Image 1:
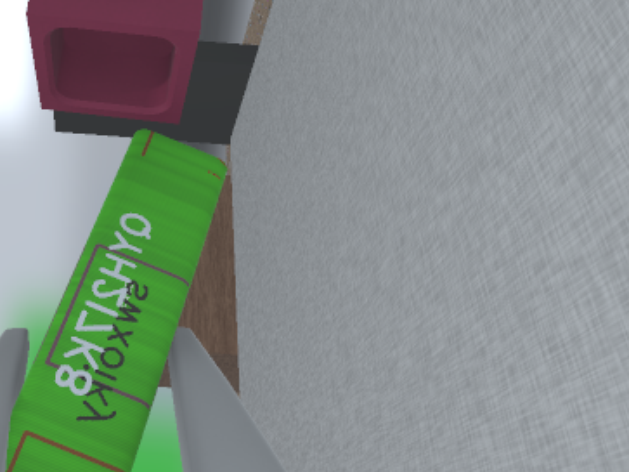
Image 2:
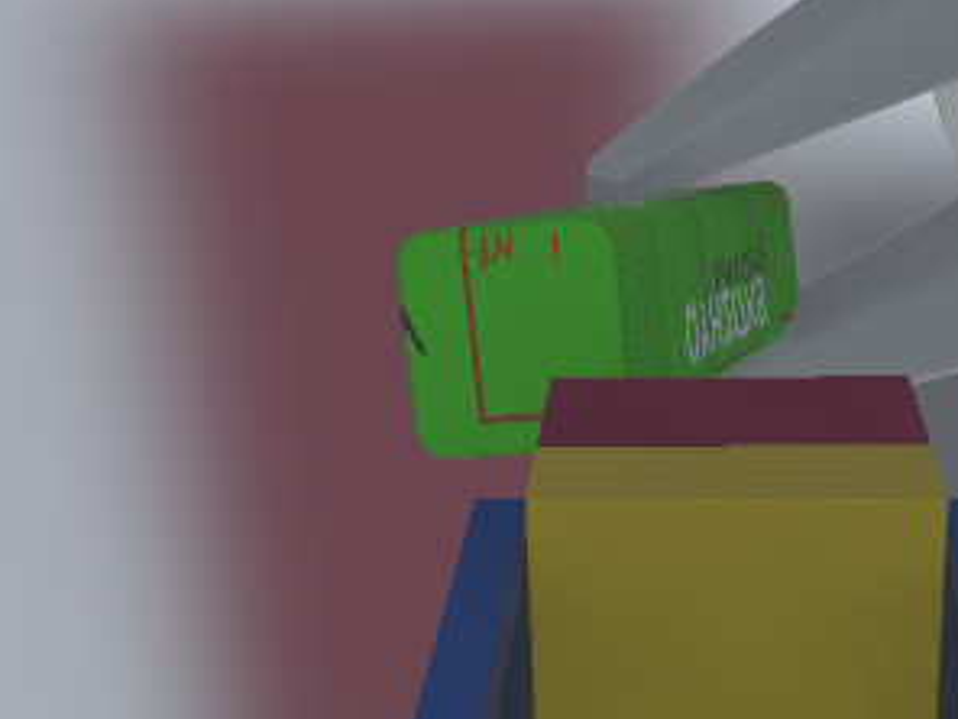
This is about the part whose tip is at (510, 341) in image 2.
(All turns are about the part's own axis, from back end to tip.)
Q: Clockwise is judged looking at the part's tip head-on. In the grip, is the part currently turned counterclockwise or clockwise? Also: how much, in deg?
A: counterclockwise, 12°
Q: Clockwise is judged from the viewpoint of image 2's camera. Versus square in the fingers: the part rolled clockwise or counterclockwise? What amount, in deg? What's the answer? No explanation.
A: counterclockwise, 12°
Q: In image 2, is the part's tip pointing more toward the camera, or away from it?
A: toward
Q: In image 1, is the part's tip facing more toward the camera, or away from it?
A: away
